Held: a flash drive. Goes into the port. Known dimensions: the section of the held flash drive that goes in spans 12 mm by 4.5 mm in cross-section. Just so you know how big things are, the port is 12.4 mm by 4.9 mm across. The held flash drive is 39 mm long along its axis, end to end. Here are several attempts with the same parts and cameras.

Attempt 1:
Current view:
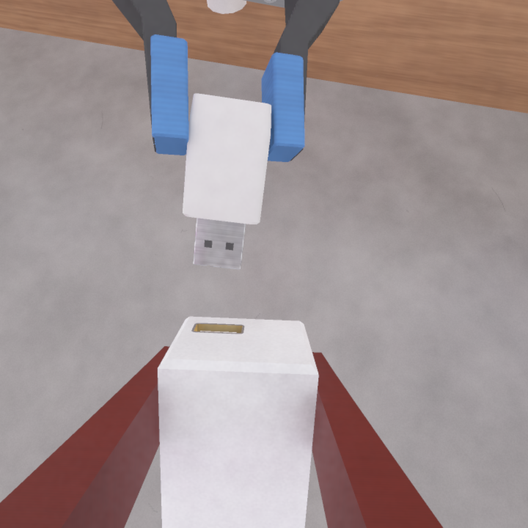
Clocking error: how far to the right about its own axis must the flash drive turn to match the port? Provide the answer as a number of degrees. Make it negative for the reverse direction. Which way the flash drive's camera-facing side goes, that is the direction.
-2

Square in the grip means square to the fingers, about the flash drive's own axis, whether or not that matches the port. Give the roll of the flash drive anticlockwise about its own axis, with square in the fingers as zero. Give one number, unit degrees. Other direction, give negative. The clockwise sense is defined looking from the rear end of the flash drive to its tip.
-12

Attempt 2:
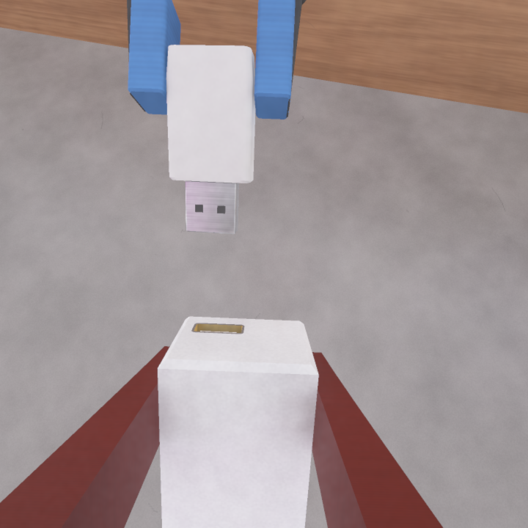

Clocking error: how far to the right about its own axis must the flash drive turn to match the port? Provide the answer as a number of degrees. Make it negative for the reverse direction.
6

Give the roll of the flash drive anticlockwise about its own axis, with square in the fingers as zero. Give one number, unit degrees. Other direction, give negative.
-4

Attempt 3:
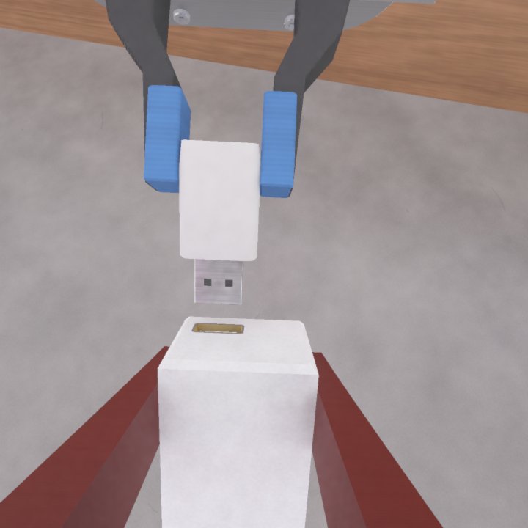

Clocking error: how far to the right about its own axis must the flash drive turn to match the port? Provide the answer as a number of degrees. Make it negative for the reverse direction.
0

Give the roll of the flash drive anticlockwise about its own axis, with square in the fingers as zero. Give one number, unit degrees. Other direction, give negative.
0

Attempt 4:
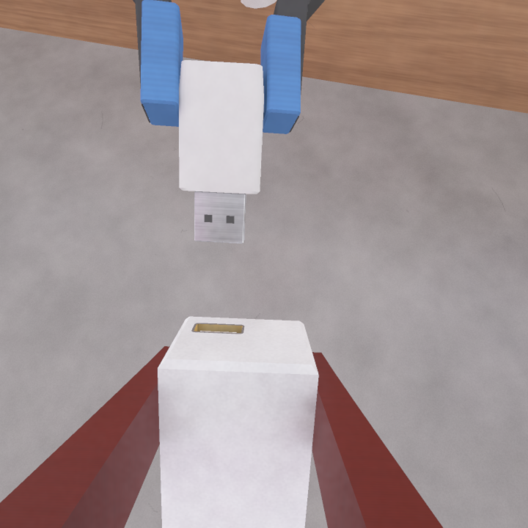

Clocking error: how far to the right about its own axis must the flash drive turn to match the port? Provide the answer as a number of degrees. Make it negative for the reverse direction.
0

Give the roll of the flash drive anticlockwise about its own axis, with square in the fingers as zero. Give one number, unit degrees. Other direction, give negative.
-8

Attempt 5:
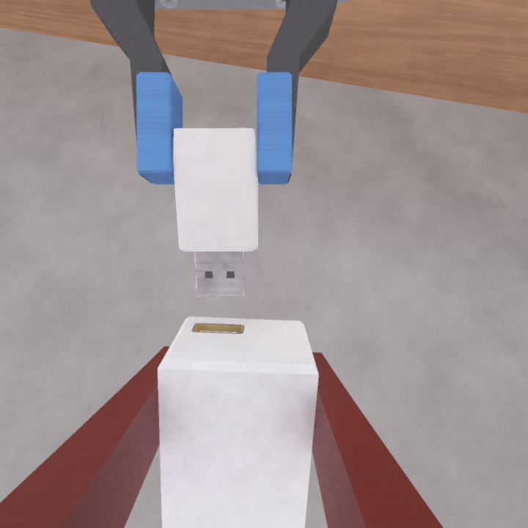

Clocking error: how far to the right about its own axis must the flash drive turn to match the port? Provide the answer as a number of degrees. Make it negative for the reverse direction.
0

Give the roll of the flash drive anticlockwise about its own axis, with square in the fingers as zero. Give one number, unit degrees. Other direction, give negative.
0

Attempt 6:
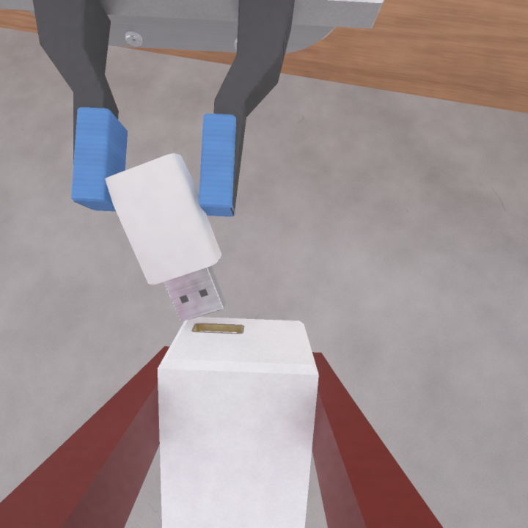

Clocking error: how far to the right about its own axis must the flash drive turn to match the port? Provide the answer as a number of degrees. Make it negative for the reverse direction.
3

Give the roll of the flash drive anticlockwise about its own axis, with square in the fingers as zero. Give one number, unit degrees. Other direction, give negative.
-3

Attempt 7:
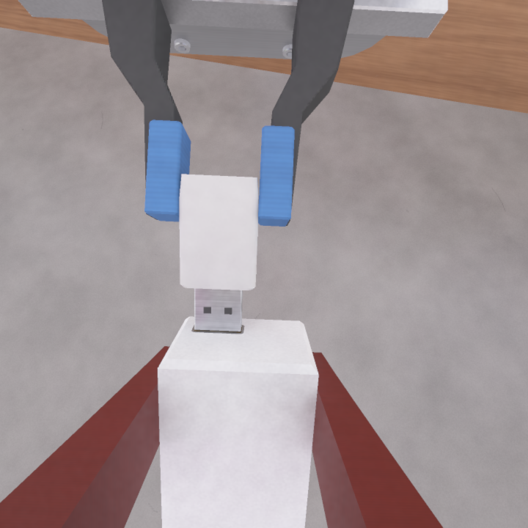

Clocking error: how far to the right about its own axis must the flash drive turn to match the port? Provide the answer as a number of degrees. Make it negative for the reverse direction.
0

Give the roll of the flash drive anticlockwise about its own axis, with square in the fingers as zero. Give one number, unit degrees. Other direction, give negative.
0

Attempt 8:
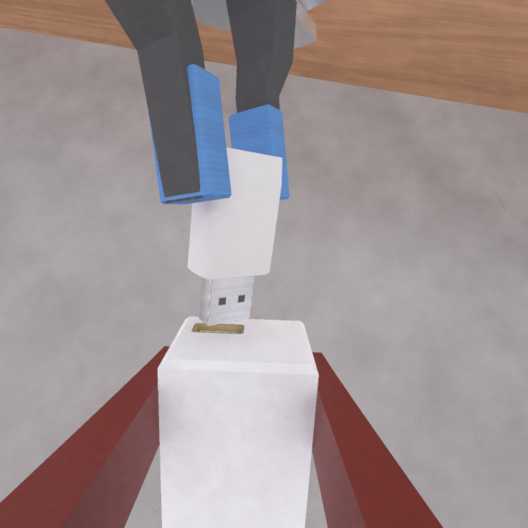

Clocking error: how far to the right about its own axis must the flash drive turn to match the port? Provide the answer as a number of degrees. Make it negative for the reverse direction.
-37

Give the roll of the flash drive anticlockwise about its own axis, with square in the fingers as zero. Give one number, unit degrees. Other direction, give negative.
-24
